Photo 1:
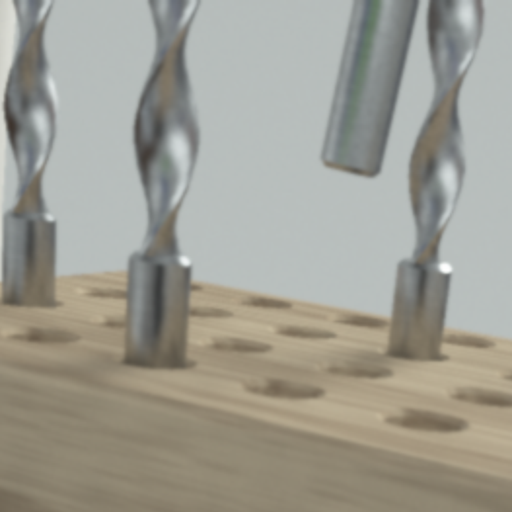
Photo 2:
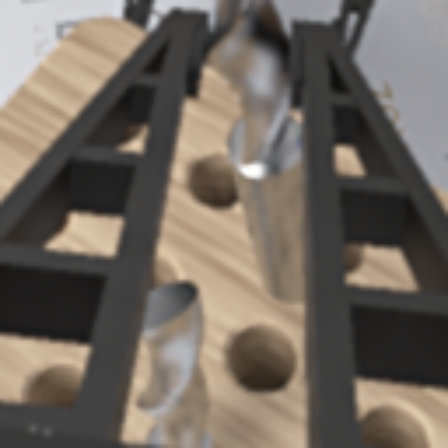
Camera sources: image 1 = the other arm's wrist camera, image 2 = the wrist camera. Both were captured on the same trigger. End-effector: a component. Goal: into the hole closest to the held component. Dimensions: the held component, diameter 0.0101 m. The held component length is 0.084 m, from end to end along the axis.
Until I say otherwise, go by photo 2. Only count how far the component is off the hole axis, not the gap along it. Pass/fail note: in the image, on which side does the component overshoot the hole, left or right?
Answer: Right
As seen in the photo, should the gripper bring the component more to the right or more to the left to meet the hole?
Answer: It should bring it more to the left.
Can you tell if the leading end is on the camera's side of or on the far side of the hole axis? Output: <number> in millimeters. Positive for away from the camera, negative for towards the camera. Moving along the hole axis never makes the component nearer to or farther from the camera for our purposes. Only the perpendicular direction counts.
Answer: 0
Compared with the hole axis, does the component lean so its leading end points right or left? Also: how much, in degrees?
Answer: Right, 7°
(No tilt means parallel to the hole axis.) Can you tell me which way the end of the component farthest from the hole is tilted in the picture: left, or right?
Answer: Left
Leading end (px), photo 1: (348, 172)
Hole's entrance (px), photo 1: (354, 369)
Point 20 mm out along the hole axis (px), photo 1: (367, 249)
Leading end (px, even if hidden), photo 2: (293, 274)
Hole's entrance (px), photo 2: (262, 356)
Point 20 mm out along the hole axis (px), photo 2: (263, 303)
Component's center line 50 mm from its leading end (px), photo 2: (253, 82)
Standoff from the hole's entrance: 32 mm
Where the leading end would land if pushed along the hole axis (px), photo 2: (288, 361)
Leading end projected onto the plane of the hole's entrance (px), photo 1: (329, 366)
